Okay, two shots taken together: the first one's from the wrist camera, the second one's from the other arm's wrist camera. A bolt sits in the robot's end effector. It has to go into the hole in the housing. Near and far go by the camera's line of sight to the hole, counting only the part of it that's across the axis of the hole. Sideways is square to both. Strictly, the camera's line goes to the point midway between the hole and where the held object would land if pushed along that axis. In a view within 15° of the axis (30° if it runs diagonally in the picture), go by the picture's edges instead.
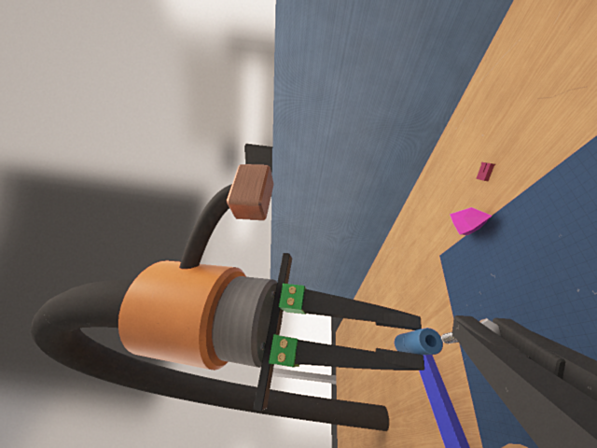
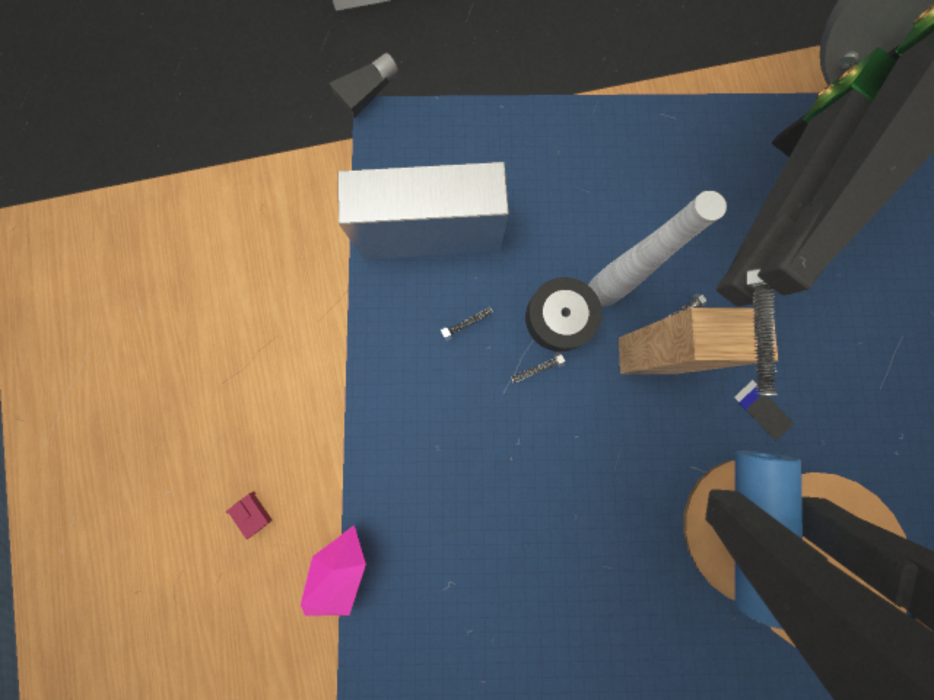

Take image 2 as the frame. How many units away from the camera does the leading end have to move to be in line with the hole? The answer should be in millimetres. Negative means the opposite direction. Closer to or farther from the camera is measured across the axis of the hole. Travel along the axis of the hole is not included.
0.0
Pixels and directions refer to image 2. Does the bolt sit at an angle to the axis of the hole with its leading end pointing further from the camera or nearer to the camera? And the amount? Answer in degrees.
Further, 1 deg
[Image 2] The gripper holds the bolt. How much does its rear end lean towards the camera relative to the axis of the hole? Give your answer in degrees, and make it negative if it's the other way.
1
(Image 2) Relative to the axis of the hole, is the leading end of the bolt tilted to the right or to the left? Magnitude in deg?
Right, 1 deg
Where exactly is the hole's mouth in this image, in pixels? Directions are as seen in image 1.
x=430, y=340
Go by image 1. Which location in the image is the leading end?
x=445, y=338
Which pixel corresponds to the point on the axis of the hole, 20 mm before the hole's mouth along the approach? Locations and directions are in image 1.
x=449, y=338
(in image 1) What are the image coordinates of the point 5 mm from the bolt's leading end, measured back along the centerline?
x=451, y=337
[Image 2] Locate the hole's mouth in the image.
x=766, y=455
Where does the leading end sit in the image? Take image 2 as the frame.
x=766, y=394
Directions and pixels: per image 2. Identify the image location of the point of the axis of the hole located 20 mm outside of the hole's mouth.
x=765, y=381
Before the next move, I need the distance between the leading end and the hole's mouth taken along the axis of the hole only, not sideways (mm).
16.3 mm
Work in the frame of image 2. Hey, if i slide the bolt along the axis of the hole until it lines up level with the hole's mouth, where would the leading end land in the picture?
x=766, y=455
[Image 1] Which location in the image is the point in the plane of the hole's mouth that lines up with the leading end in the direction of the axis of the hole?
x=430, y=340
